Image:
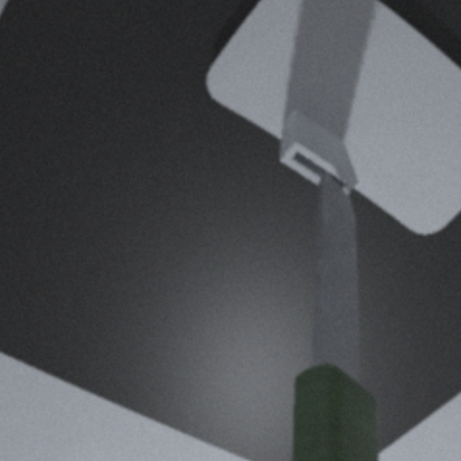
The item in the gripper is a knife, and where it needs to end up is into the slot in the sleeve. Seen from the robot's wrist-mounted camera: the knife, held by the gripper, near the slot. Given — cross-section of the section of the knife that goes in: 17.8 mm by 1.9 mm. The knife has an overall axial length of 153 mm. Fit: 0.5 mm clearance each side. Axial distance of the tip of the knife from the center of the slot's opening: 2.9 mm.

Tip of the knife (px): (337, 185)
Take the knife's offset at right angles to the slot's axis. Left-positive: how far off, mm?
-4.4 mm
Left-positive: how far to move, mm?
4.4 mm
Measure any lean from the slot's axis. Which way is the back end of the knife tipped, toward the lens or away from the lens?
Away from the lens
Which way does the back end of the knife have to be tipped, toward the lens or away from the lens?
Toward the lens
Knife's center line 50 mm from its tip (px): (337, 312)
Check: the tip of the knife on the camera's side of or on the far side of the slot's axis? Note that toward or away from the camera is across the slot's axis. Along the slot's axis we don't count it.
Far side
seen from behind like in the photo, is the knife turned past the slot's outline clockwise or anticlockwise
clockwise
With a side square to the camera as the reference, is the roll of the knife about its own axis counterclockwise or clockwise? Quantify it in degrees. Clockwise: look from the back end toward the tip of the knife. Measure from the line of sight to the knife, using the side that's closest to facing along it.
Counterclockwise, 32°
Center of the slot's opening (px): (319, 171)
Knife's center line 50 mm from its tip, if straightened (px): (355, 263)
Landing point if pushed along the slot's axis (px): (336, 182)
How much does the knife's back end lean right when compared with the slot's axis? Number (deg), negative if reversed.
-7
